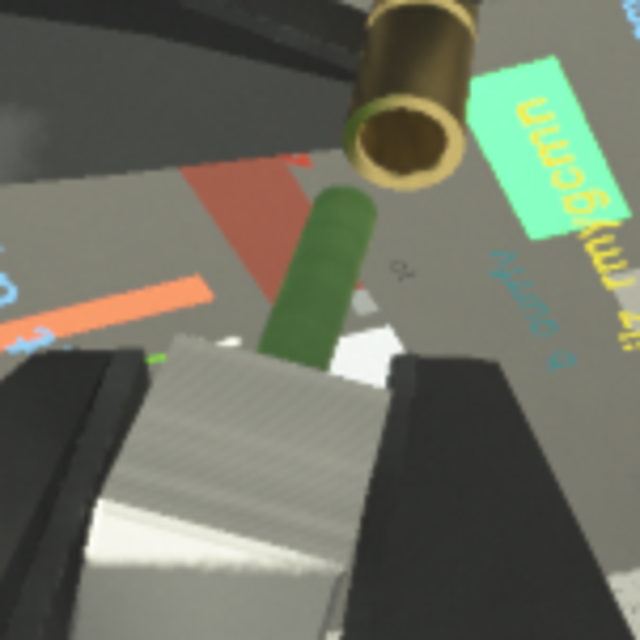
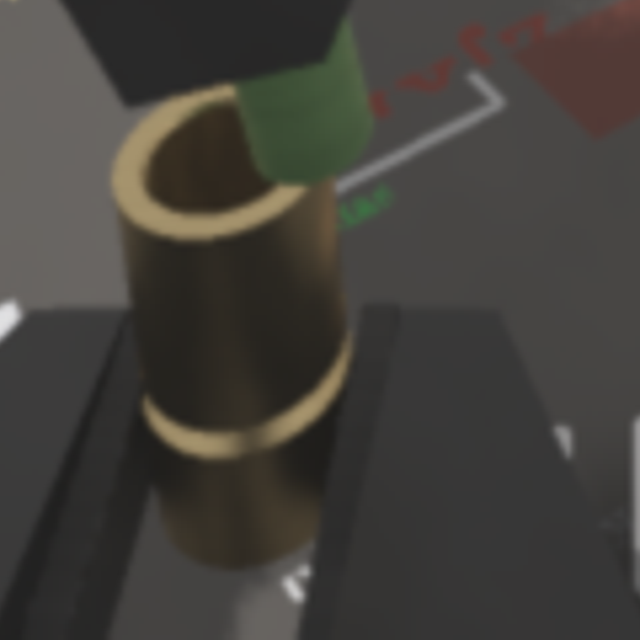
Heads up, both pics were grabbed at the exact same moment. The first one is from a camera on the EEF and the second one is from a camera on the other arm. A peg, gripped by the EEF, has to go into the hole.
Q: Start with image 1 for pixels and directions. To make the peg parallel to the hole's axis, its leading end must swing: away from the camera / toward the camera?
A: toward

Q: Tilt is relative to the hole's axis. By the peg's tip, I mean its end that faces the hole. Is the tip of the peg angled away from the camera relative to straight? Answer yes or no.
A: yes

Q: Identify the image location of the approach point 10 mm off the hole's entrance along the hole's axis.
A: (388, 233)

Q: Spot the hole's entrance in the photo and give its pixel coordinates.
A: (403, 143)

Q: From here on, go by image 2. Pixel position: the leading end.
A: (313, 135)

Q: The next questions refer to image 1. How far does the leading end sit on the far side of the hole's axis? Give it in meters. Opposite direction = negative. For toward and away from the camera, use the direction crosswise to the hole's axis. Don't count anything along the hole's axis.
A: 0.0051

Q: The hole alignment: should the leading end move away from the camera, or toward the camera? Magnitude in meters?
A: toward, 0.0051 m

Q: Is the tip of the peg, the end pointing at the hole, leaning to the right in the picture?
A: Yes

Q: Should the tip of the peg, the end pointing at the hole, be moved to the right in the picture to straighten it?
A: No

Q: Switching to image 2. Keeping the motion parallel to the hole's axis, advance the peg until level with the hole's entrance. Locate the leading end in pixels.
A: (319, 197)

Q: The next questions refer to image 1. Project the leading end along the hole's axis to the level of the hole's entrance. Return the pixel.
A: (351, 179)

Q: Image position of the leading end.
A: (344, 213)

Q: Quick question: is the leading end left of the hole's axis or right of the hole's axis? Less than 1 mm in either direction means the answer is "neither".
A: left

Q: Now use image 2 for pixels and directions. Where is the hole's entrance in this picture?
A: (223, 153)
